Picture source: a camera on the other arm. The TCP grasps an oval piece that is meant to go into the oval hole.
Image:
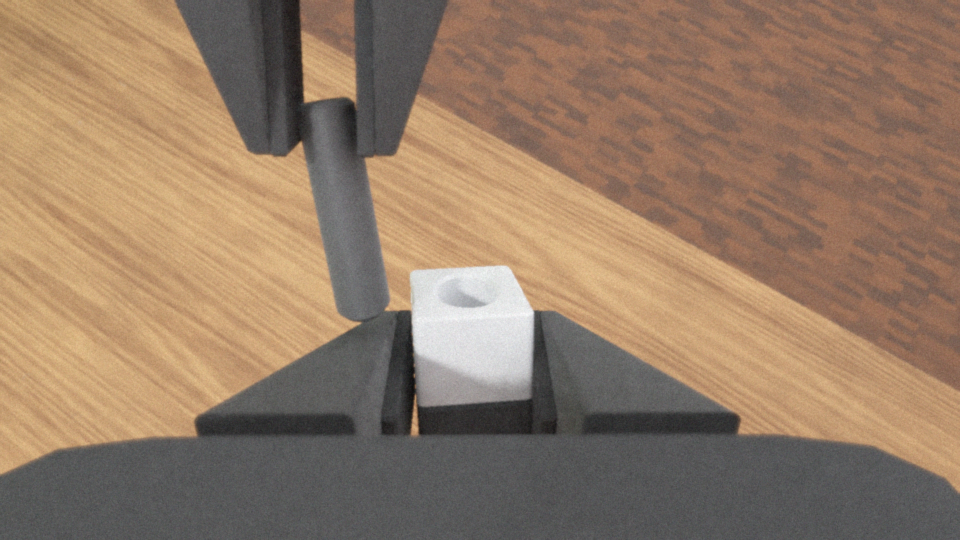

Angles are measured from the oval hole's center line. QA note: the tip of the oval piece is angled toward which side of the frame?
Right
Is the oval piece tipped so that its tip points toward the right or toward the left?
Its tip points toward the right.
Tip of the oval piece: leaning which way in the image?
Right
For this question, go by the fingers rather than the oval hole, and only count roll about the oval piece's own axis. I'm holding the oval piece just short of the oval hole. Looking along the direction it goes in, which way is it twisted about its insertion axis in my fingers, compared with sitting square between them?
Counterclockwise
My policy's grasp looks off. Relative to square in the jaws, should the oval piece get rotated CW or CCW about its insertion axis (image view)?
CW
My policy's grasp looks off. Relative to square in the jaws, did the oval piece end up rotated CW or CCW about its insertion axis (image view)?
CCW
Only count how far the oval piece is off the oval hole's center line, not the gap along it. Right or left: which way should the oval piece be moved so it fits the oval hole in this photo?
right
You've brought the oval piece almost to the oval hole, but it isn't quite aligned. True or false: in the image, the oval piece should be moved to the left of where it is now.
False
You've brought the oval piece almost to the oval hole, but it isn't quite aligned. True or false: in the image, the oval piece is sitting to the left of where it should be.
True
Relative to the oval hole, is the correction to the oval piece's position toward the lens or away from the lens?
Away from the lens
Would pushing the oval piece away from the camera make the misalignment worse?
No
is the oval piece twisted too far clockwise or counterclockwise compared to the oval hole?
counterclockwise
